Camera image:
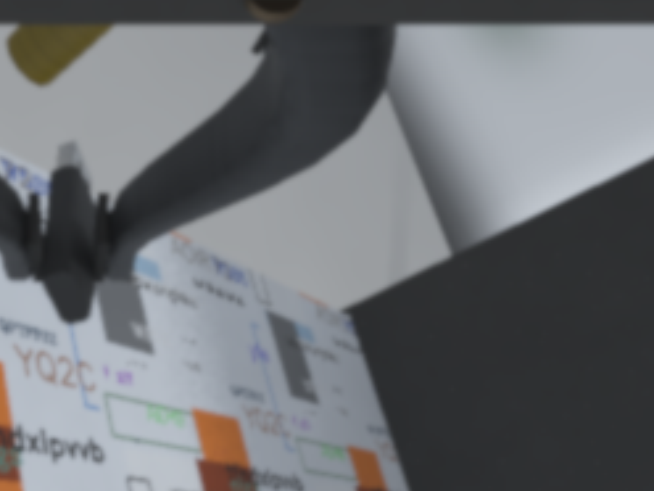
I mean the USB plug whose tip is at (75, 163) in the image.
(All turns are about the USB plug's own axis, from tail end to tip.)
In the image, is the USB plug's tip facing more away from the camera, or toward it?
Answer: away
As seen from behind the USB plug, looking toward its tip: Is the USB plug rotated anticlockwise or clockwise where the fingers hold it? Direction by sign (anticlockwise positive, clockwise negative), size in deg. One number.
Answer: 21
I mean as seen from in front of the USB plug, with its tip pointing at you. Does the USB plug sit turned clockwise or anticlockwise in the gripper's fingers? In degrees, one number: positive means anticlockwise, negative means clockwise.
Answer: -21
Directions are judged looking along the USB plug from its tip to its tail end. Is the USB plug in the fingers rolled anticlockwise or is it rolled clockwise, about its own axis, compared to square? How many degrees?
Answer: clockwise, 21°
